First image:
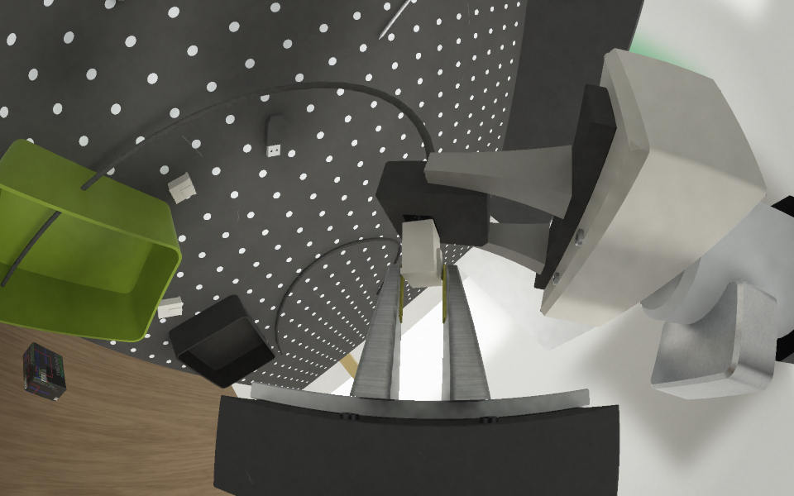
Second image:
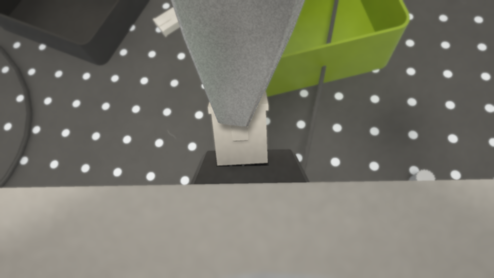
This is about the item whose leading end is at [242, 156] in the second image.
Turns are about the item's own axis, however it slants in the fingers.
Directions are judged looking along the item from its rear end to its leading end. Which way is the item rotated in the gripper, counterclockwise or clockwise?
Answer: counterclockwise

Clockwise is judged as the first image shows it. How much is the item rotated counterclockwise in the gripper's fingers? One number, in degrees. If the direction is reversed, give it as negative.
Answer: +12
